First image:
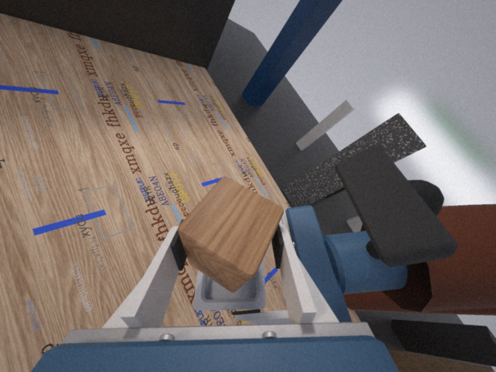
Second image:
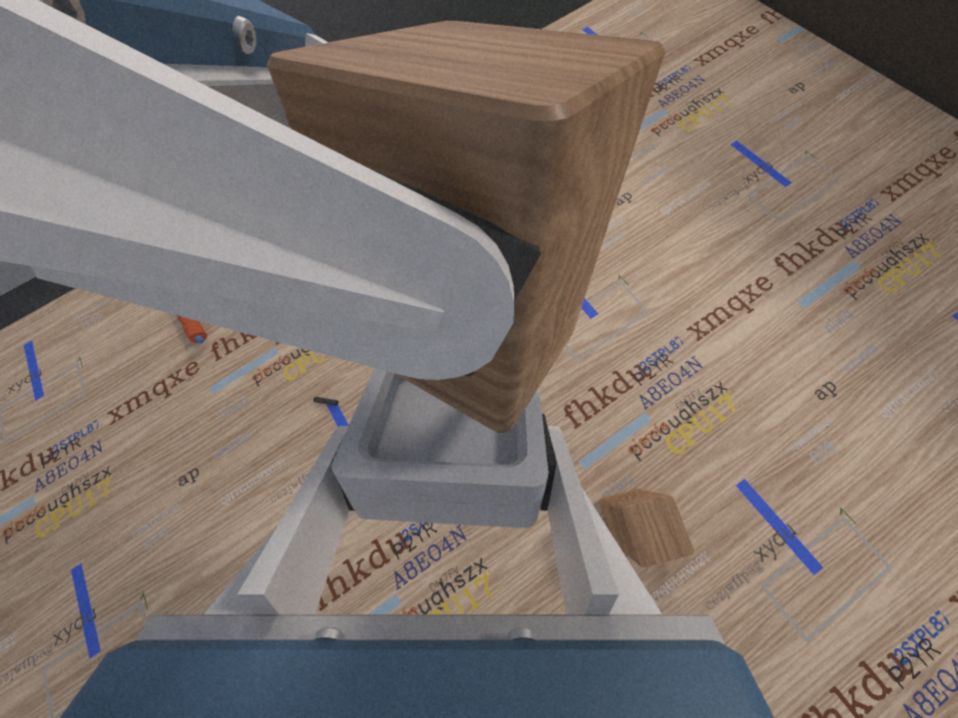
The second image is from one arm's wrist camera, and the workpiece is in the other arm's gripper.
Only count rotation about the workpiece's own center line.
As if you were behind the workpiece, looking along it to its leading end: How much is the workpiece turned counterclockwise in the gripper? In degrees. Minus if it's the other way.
-29
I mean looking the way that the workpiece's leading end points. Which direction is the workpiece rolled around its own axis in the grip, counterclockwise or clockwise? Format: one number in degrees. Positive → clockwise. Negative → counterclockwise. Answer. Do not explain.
29
